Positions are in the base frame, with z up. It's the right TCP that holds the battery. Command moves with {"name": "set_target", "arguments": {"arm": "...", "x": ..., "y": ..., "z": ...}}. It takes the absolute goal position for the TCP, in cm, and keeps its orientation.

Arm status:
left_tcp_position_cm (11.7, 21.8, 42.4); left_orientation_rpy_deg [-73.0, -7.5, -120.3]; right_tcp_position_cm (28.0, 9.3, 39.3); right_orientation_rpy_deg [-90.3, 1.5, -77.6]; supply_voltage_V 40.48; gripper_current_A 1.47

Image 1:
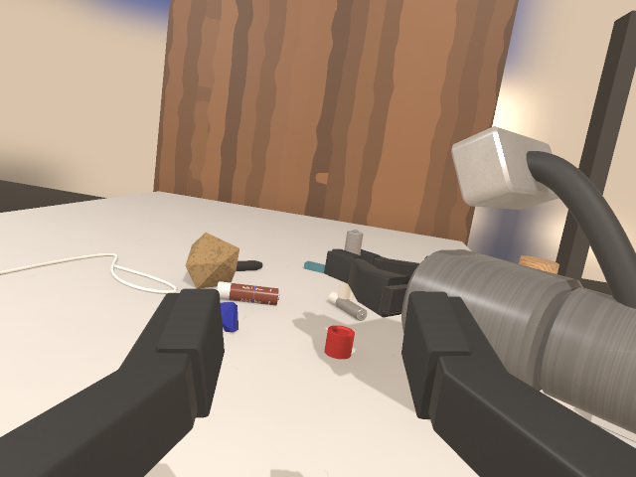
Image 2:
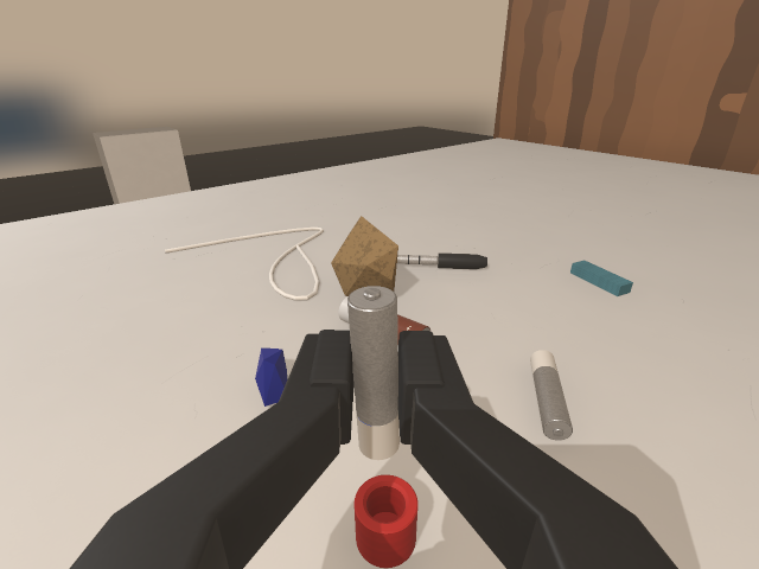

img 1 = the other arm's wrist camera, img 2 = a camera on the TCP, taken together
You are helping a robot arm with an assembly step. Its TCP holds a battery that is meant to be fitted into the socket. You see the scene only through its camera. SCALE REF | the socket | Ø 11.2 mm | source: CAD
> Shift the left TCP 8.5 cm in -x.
{"name": "set_target", "arguments": {"arm": "left", "x": 3.2, "y": 21.8, "z": 42.4}}
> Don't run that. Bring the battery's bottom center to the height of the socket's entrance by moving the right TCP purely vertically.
{"name": "set_target", "arguments": {"arm": "right", "x": 28.0, "y": 9.3, "z": 37.0}}
